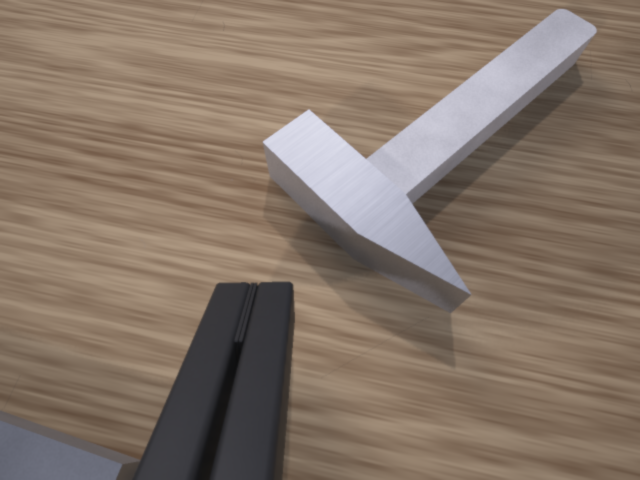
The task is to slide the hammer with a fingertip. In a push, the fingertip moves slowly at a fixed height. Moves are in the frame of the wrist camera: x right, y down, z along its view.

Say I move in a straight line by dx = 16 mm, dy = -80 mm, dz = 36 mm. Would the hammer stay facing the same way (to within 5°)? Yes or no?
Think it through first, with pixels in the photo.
The push goes from [256, 303] to [304, 114].
In the photo, it goes mostly up.
The center of mass is at [363, 192]. Projected to the push's height, it's at [364, 184].
The push's line passes left of the center of mass.
Pushing up, left of the center of mass, turns it clockwise.
Answer: No
